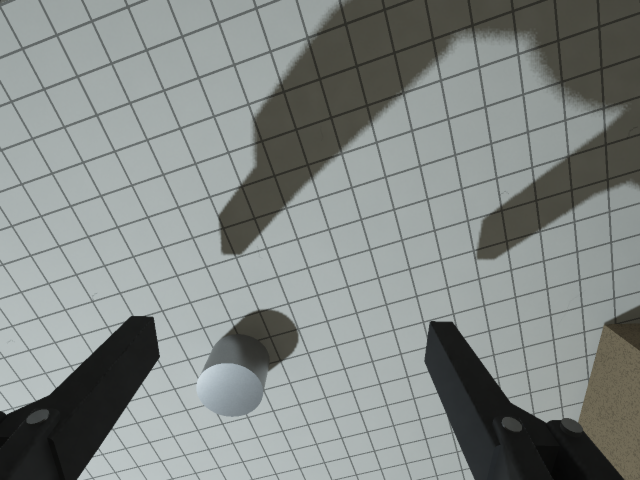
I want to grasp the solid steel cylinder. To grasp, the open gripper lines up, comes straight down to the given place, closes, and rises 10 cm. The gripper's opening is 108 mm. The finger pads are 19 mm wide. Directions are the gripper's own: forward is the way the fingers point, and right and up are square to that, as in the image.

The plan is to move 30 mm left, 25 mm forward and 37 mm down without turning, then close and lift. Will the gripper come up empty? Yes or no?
No

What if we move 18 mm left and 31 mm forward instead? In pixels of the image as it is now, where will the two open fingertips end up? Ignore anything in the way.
[148, 299] and [372, 303]

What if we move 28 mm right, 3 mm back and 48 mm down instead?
[232, 436] and [480, 440]
